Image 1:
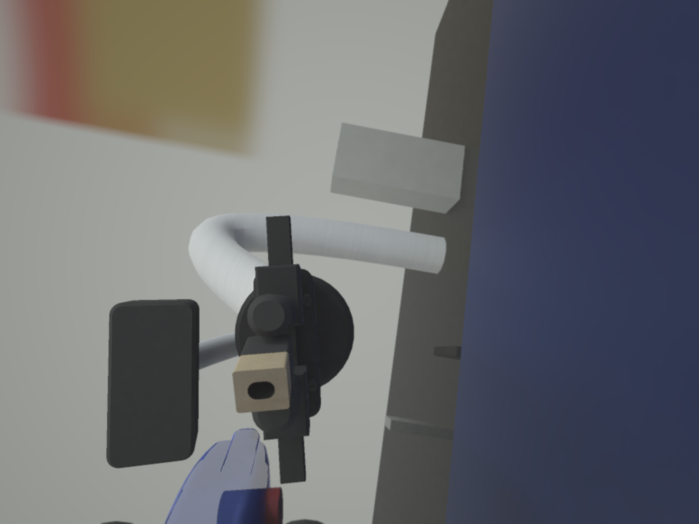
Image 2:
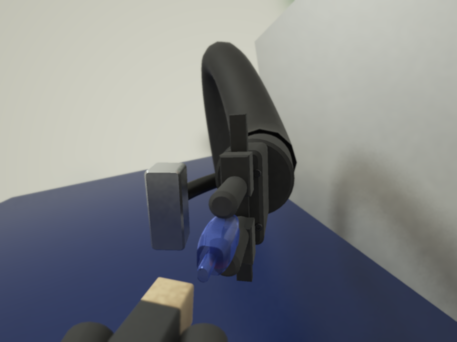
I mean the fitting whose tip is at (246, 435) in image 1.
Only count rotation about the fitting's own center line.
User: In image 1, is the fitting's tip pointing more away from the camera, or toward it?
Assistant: Away
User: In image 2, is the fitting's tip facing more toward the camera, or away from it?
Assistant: Toward
